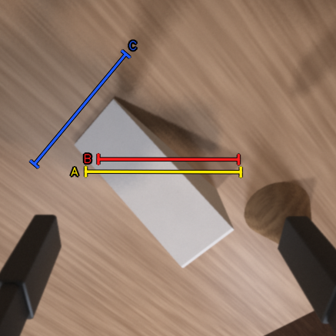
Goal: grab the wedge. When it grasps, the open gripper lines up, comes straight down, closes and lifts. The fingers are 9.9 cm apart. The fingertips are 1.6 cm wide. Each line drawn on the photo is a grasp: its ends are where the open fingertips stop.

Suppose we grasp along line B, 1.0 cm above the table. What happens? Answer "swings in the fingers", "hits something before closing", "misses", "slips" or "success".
hits something before closing
